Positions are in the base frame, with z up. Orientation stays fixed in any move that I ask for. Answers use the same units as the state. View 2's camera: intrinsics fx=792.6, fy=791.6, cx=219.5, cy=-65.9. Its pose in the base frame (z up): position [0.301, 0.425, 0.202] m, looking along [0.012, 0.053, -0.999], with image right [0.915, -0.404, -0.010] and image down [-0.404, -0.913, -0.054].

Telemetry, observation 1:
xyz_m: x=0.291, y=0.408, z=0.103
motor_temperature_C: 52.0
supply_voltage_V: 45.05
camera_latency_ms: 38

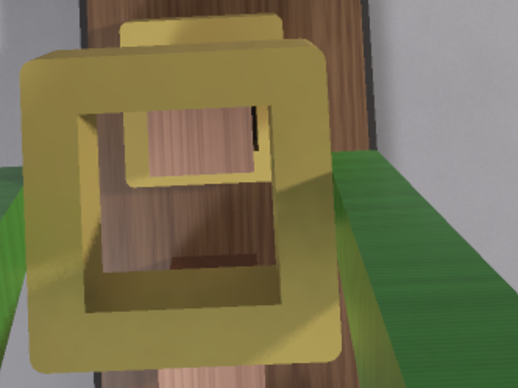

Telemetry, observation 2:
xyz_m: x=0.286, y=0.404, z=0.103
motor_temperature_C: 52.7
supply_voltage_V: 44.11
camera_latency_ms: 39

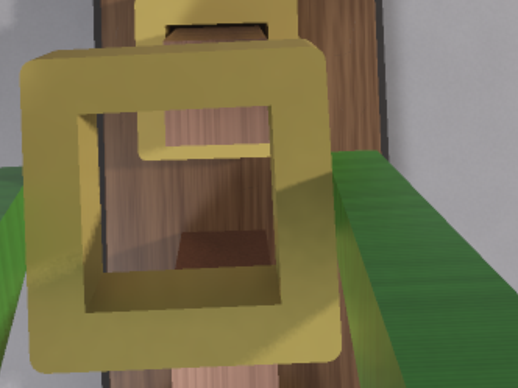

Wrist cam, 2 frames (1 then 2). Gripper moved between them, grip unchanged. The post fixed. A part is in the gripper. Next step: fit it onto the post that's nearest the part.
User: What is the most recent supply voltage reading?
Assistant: 44.11 V
